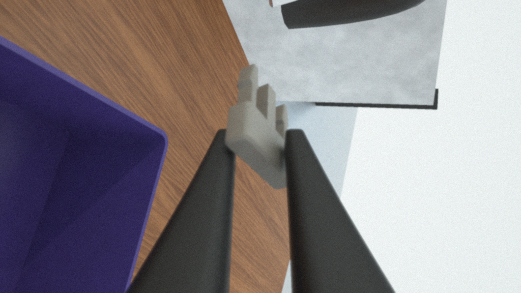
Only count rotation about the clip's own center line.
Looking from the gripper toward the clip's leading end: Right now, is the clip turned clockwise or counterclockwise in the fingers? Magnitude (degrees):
counterclockwise, 30°
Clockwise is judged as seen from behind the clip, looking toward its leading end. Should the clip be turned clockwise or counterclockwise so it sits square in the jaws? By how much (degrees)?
clockwise, 30°
